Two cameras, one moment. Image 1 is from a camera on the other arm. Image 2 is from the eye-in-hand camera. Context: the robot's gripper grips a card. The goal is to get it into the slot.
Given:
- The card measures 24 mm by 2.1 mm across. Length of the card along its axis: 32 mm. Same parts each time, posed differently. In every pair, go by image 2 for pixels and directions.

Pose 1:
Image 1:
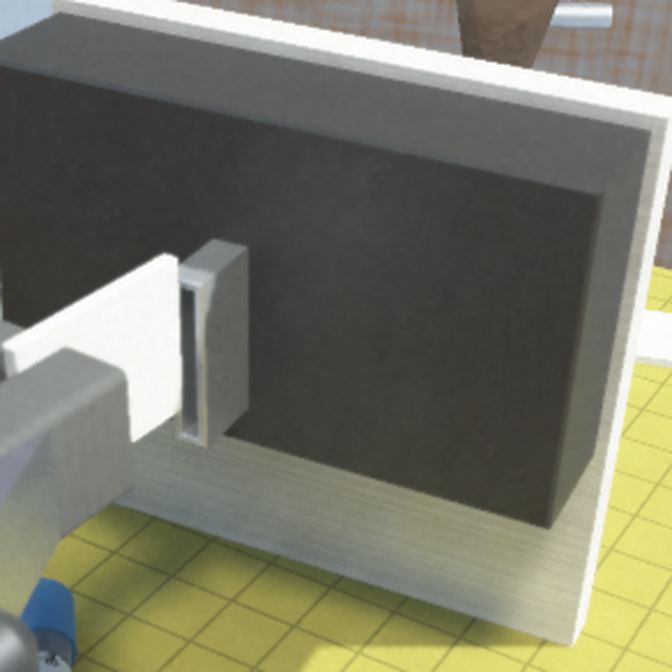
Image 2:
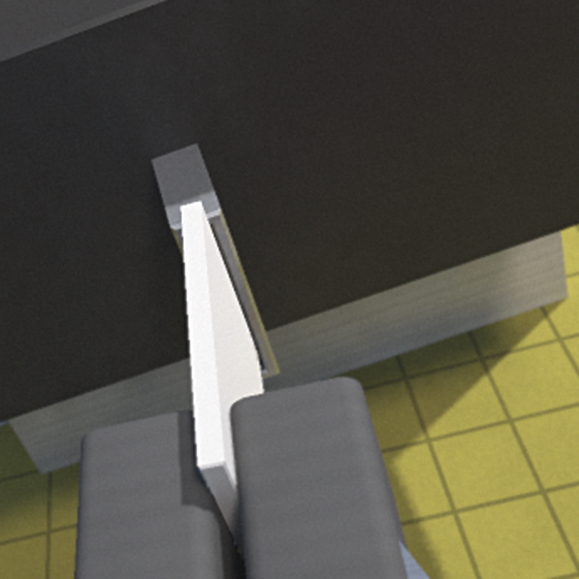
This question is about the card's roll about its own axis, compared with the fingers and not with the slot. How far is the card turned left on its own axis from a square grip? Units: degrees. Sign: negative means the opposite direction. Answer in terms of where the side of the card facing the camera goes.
0
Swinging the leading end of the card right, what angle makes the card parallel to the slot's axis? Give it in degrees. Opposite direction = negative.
-8
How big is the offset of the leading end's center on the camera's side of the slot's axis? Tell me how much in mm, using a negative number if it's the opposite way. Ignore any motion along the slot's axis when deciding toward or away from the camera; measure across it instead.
7.2

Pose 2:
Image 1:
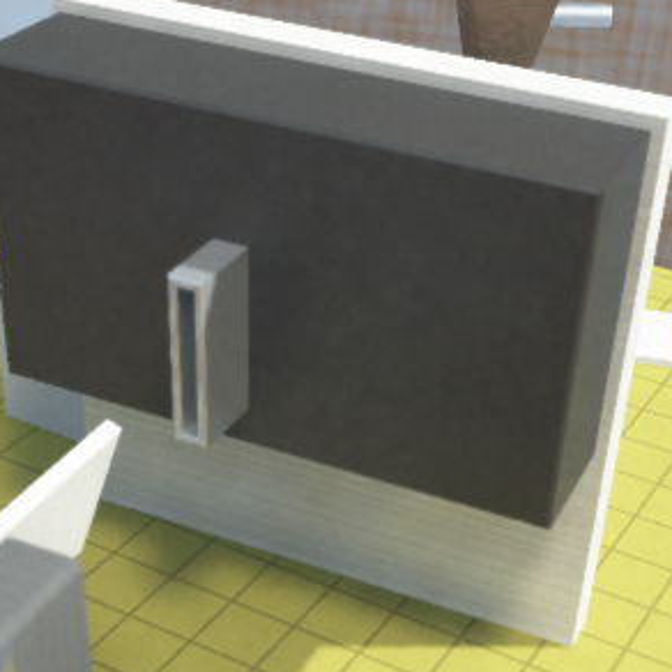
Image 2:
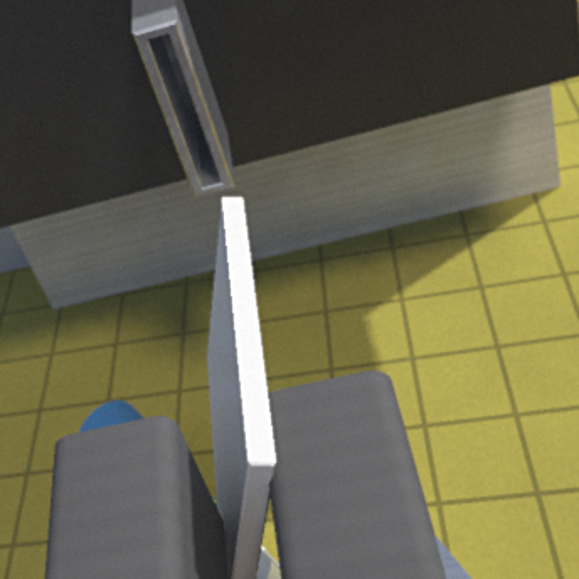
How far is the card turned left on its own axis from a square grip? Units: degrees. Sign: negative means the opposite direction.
-19
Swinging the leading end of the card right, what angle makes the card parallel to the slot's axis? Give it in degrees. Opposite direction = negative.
-1
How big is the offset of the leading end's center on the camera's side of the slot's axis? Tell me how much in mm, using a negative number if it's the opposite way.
-3.4

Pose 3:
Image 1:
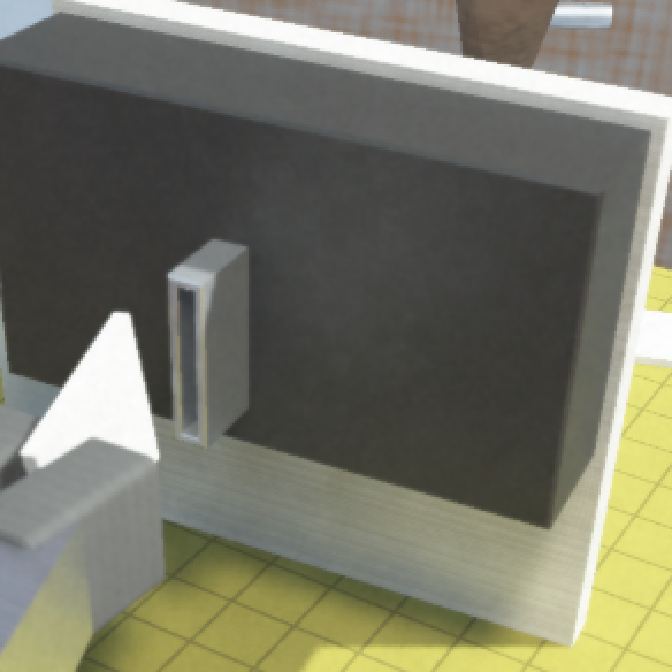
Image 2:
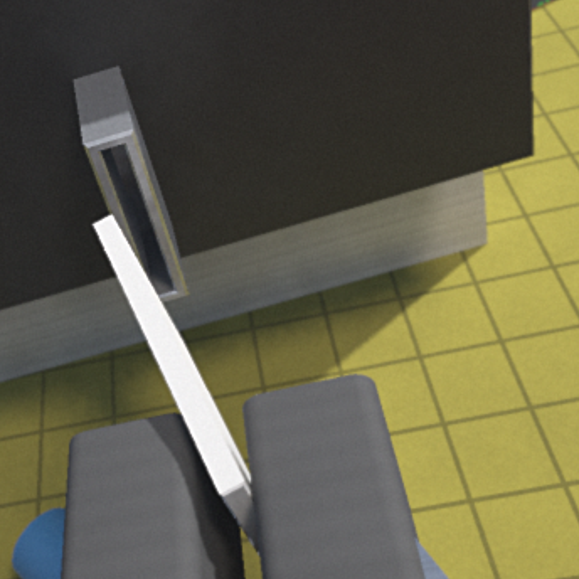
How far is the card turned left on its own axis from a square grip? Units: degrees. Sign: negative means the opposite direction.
1
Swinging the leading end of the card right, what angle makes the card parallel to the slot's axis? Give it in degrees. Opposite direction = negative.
11
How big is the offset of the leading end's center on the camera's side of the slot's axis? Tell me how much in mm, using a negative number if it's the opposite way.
2.3
